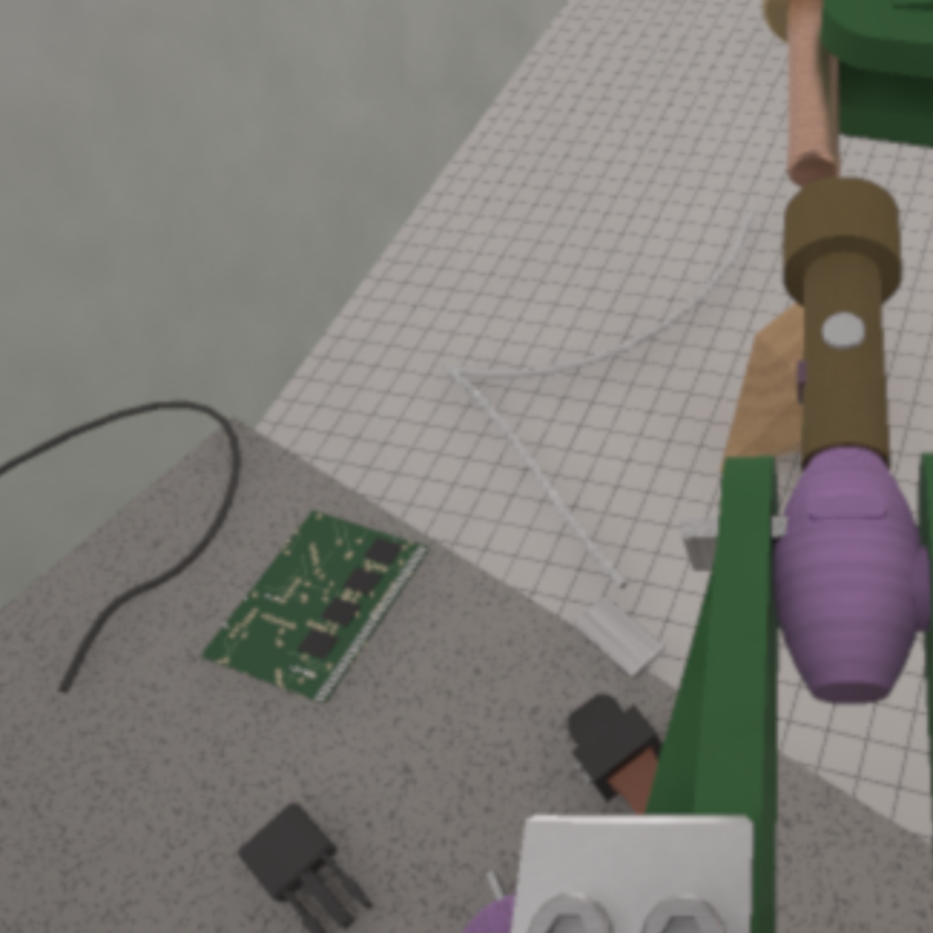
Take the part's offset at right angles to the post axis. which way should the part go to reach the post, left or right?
left
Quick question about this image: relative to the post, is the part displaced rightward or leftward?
It's displaced rightward.
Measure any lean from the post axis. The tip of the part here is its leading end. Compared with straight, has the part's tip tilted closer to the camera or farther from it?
Farther from the camera.
